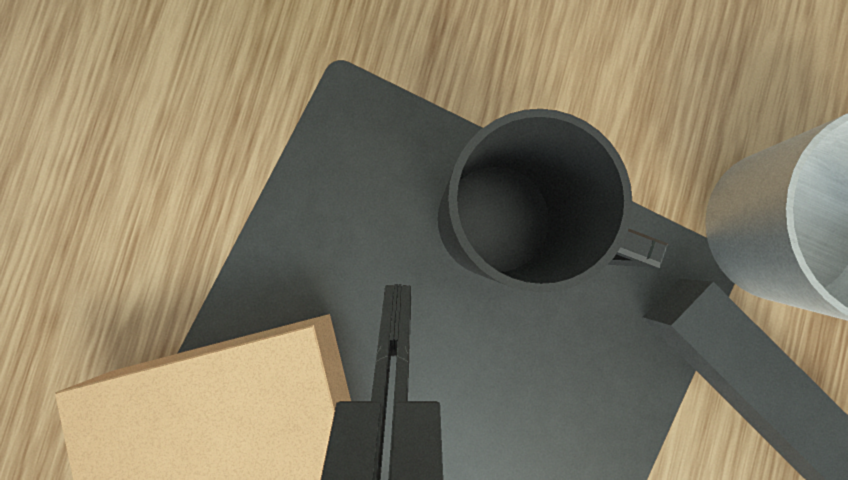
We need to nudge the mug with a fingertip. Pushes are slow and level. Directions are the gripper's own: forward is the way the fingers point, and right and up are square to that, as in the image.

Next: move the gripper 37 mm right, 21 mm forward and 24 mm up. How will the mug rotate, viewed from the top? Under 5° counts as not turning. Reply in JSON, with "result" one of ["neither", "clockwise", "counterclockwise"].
{"result": "clockwise"}

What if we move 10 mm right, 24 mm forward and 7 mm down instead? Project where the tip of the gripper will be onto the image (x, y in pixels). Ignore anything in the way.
(419, 268)

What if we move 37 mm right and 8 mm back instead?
(479, 307)

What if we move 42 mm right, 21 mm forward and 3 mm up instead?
(481, 258)
